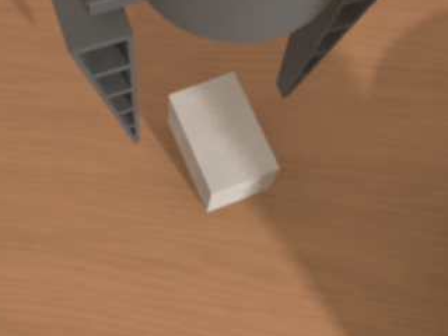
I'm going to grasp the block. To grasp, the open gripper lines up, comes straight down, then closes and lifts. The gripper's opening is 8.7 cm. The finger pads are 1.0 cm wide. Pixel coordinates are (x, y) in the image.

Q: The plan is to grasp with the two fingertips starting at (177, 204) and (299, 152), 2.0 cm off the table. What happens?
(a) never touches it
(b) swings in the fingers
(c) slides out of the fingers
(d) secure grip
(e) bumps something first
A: d
